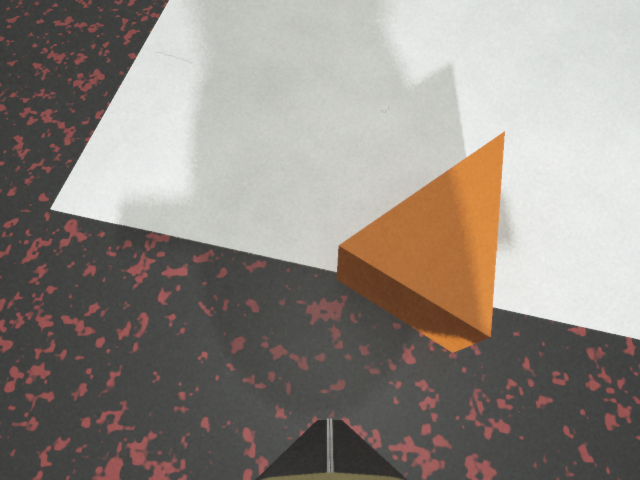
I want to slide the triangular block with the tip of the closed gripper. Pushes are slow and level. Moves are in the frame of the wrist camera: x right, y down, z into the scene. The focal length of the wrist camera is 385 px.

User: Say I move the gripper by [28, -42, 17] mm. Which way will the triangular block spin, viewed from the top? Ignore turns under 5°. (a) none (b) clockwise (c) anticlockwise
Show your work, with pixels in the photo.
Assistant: The push goes from [329, 426] to [417, 270].
In the photo, it goes mostly up.
The center of mass is at [431, 250]. Projected to the push's height, it's at [425, 260].
The push's line passes through the center of mass.
Pushing up, through the center of mass, slides it with almost no turn.
Answer: a
